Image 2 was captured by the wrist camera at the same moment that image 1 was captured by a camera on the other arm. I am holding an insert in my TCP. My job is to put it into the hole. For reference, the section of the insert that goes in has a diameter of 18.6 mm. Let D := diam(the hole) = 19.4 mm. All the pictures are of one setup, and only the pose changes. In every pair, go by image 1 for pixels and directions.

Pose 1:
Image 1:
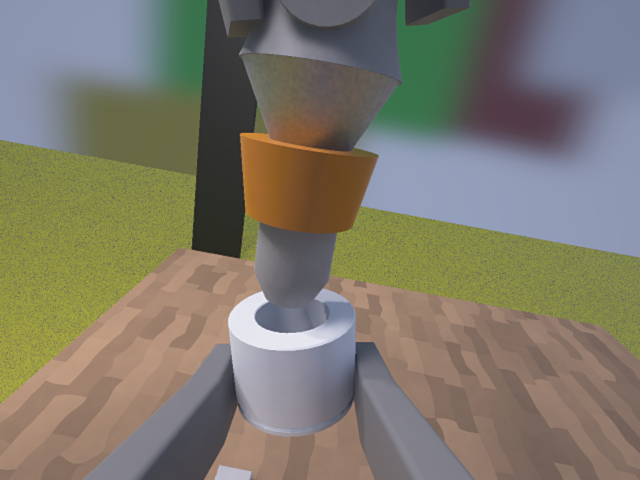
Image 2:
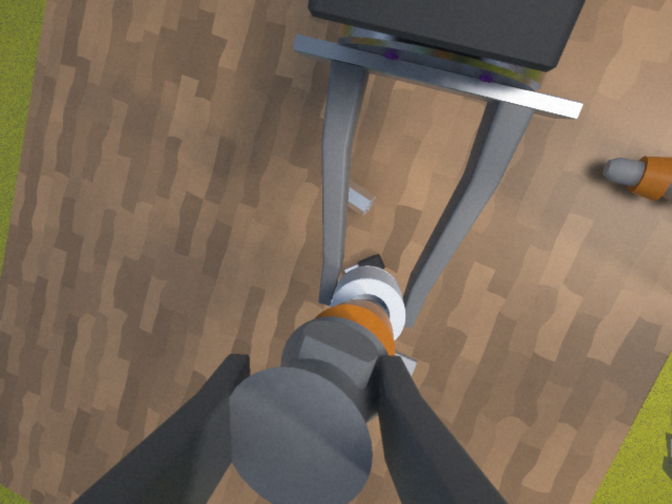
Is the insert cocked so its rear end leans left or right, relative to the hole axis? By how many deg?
right, 10 deg

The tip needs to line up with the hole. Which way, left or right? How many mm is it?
right, 0.8 mm

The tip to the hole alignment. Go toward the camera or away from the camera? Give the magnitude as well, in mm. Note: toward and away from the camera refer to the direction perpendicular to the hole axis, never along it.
away, 1.9 mm

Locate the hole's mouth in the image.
[292, 312]

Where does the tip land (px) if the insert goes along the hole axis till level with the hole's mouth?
[289, 316]

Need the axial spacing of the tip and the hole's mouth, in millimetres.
5.5 mm

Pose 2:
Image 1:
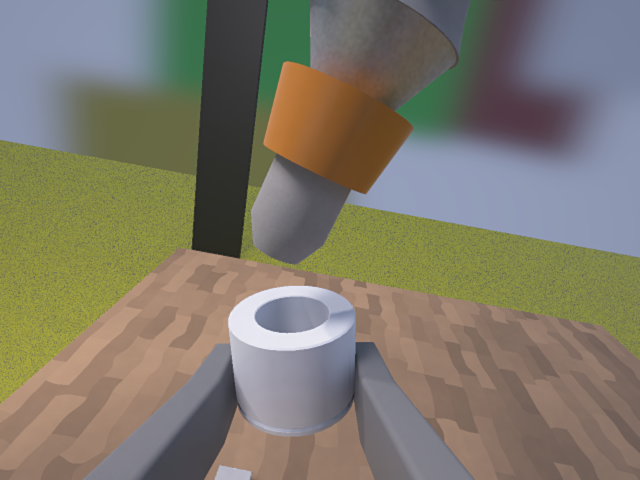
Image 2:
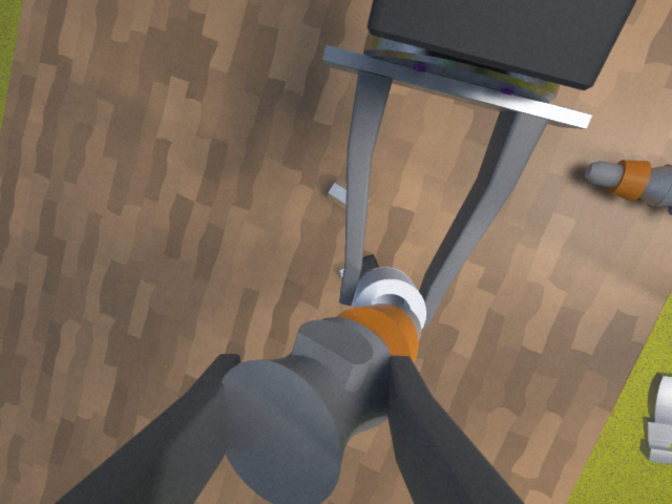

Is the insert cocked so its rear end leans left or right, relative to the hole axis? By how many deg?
right, 27 deg

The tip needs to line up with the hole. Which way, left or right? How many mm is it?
right, 3.0 mm

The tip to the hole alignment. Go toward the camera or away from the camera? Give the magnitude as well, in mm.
away, 3.8 mm

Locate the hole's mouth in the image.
[292, 312]

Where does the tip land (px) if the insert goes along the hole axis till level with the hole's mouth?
[280, 320]

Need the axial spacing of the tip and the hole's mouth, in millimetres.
18.6 mm

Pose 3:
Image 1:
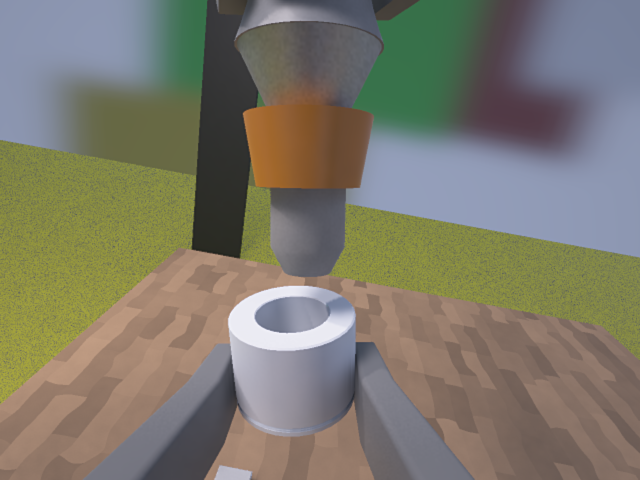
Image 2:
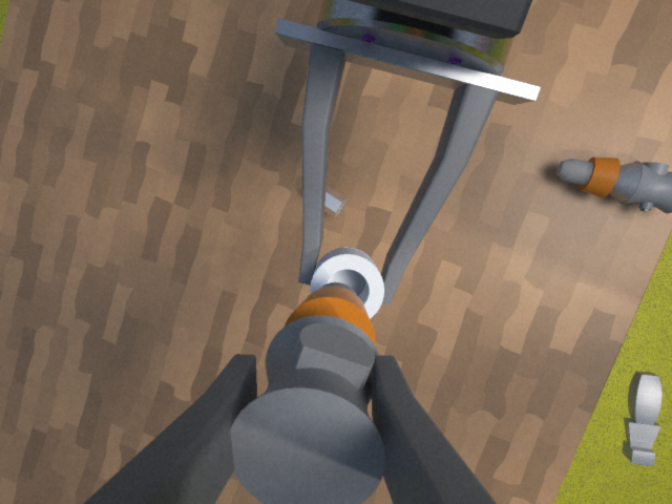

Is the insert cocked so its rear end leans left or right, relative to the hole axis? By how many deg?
right, 3 deg

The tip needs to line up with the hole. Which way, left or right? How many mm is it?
left, 4.3 mm

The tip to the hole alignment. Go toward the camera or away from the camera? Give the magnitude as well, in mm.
toward, 0.9 mm

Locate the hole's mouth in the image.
[292, 312]

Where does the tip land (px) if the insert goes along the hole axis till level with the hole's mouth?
[308, 309]

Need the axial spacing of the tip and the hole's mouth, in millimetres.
11.1 mm

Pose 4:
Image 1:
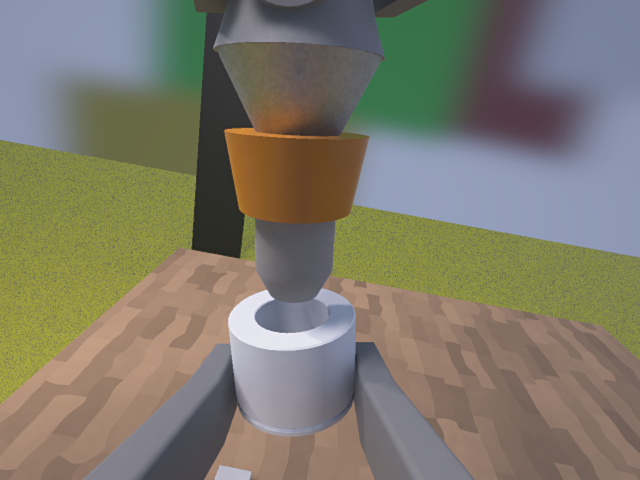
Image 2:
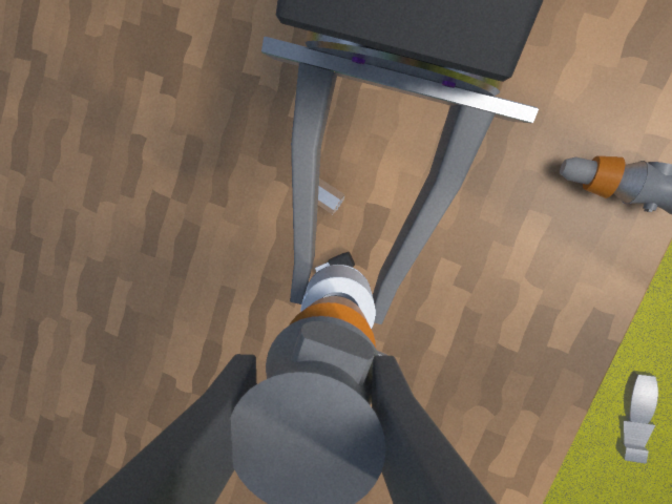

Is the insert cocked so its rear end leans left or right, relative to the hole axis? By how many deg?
right, 4 deg

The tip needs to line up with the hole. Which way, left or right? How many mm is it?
left, 0.5 mm

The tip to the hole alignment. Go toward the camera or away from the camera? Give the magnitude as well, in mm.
away, 3.4 mm

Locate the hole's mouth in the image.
[292, 312]

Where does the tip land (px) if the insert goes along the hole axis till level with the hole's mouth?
[294, 318]

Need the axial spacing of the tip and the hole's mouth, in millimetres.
7.6 mm
